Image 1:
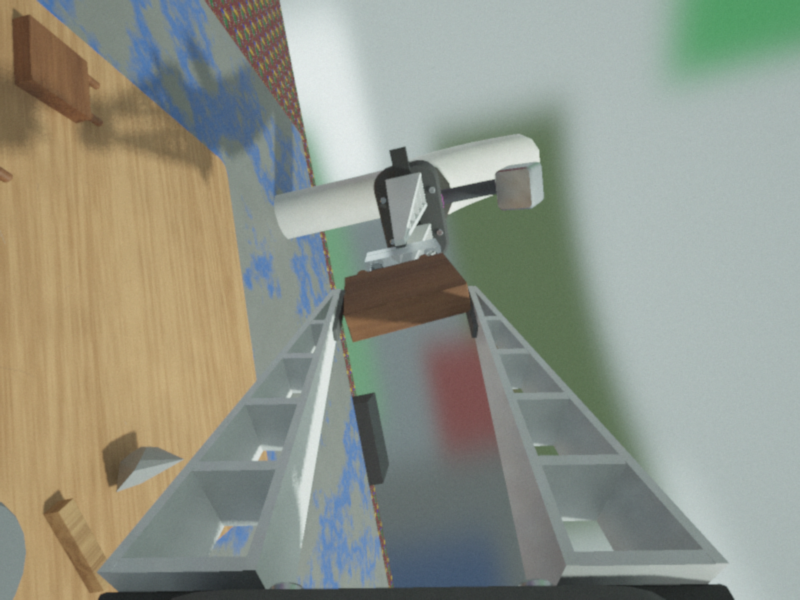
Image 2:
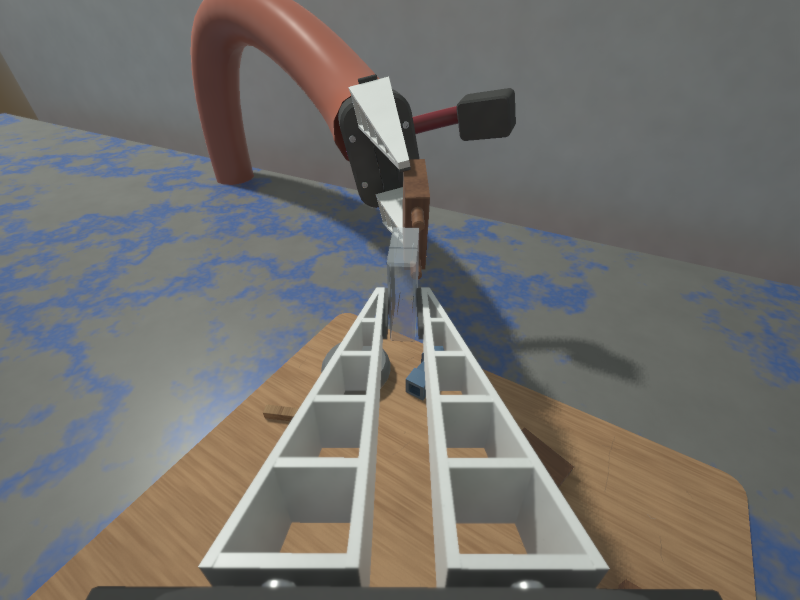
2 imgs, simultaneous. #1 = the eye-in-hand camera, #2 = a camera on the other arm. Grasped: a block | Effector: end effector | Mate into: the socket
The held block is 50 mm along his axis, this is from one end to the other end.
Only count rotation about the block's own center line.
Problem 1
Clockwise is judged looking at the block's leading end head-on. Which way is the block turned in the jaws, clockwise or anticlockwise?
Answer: Clockwise

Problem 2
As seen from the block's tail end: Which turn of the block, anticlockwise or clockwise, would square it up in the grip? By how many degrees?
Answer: Clockwise, 11.4 degrees

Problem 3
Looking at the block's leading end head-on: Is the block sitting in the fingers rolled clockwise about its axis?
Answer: Yes

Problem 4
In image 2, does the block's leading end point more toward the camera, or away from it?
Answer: Toward
